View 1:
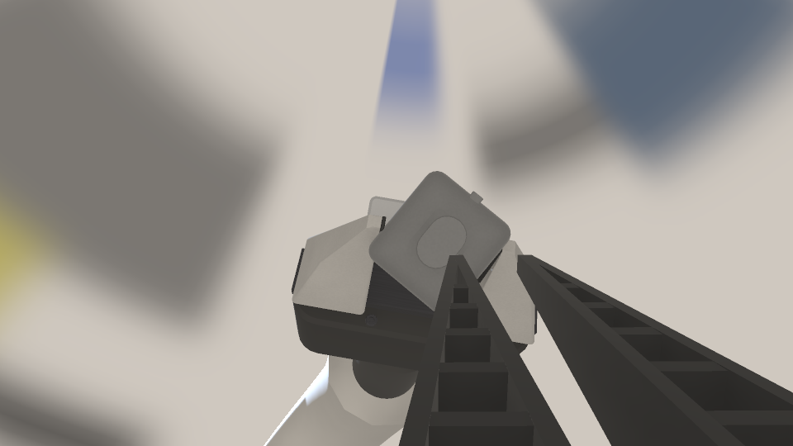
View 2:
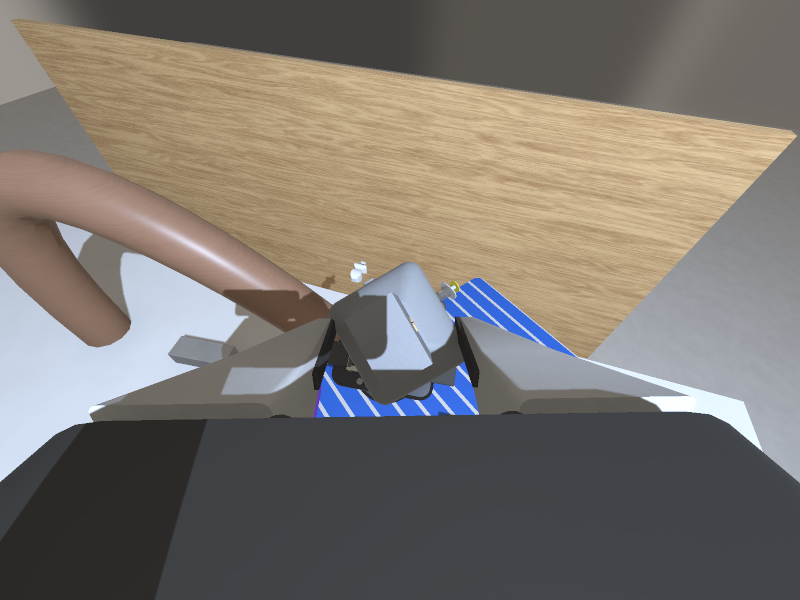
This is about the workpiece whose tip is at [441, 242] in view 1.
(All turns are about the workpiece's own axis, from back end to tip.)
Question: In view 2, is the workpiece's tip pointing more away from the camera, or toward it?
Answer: Away
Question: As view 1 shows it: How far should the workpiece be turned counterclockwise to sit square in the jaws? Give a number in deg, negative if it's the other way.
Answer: 29
